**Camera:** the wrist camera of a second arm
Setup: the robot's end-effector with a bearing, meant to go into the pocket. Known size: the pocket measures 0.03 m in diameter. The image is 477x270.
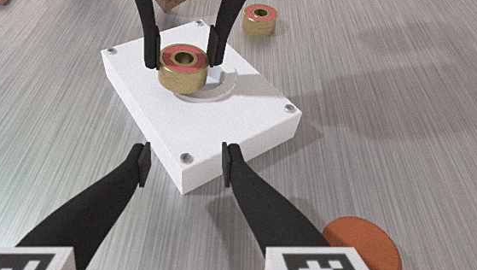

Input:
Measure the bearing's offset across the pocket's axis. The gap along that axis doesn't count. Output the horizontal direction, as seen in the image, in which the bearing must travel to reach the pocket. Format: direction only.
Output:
right
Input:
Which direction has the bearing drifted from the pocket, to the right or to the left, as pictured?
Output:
It has drifted to the left.
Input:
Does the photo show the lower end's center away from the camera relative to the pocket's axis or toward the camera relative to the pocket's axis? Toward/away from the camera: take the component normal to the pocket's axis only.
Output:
toward
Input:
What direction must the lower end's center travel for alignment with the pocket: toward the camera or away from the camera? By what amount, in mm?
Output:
away, 9.3 mm
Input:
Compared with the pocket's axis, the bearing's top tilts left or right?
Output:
right
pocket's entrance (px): [200, 73]
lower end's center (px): [182, 77]
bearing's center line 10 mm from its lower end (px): [183, 63]
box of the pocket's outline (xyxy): [177, 58, 224, 90]
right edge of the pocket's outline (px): [224, 74]
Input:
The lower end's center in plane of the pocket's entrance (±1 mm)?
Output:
no
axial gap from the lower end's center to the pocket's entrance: 5.2 mm
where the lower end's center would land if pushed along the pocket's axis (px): [182, 83]
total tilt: 6°
